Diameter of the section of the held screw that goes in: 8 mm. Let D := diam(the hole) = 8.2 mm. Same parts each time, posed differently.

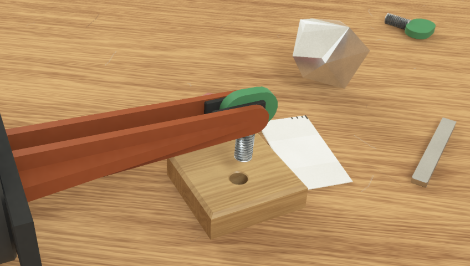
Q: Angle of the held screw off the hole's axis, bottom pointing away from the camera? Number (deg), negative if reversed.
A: 0
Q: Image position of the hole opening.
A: [238, 177]

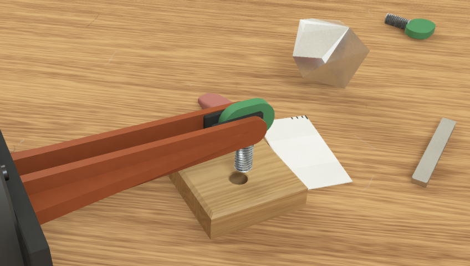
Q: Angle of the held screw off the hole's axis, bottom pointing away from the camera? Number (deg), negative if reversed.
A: 0
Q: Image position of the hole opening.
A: [238, 177]

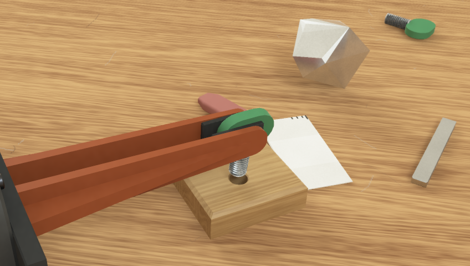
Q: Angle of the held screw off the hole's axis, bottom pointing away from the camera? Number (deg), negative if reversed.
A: 9
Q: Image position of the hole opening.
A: [238, 177]

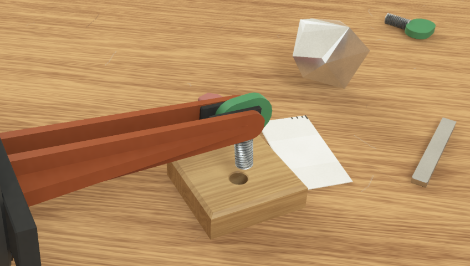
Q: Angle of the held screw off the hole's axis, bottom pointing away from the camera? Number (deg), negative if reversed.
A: 1
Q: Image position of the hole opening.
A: [238, 177]

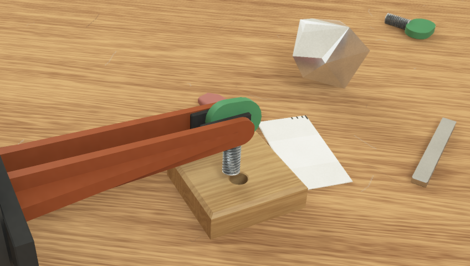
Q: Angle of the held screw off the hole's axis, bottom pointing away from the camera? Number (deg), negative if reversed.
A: -11
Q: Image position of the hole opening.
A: [238, 177]

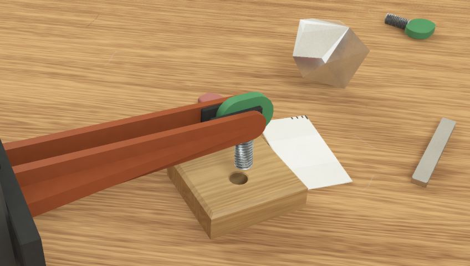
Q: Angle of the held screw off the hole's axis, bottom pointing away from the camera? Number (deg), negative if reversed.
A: -3
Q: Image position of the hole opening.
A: [238, 177]

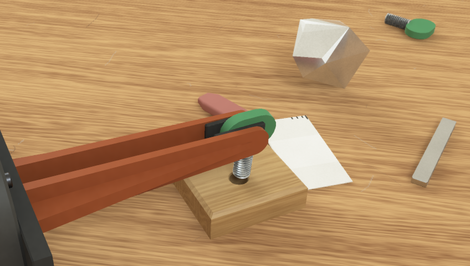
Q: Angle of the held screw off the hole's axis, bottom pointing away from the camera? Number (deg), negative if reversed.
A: 5
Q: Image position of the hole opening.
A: [238, 177]

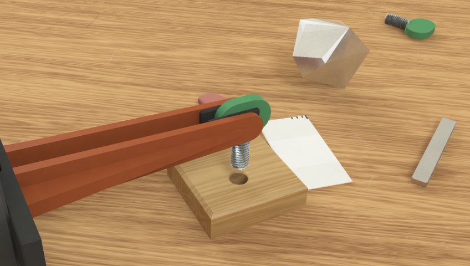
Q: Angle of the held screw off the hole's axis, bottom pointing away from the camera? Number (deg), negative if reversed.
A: 0
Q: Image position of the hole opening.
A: [238, 177]
